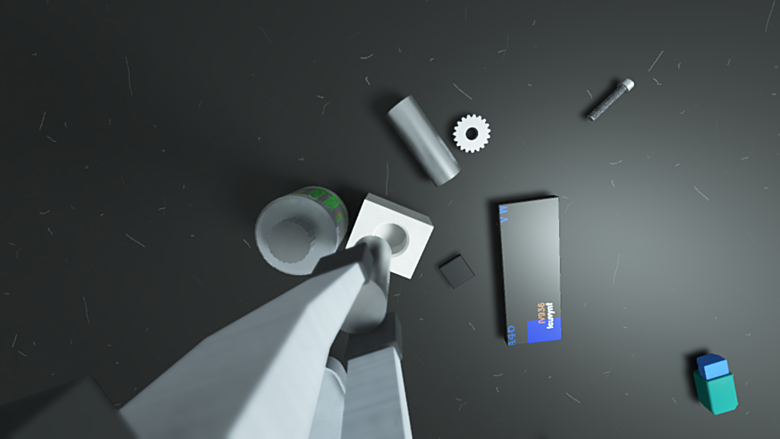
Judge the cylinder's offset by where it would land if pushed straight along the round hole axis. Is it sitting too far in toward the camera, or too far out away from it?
Too far in toward the camera
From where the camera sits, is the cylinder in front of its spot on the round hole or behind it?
in front
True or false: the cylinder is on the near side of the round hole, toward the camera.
True
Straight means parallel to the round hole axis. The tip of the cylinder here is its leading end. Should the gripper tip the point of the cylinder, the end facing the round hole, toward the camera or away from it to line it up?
Toward the camera
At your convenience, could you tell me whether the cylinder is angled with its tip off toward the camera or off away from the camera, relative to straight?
Away
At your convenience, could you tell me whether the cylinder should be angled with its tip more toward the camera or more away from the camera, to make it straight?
Toward
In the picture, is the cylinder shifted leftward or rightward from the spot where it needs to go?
It's shifted leftward.
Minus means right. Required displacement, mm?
-11.3 mm
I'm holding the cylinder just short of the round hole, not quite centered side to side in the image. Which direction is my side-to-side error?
Leftward.
